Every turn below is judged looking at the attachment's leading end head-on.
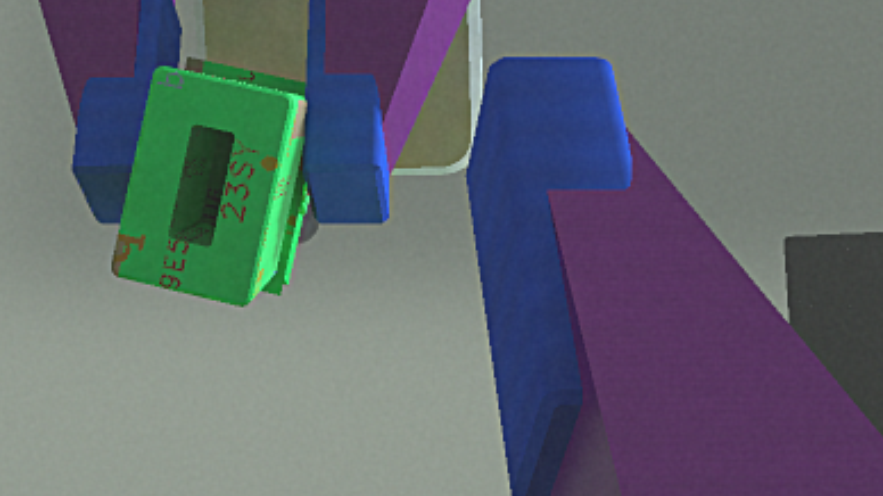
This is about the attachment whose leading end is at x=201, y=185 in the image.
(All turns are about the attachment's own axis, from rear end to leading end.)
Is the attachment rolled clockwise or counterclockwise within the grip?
Clockwise
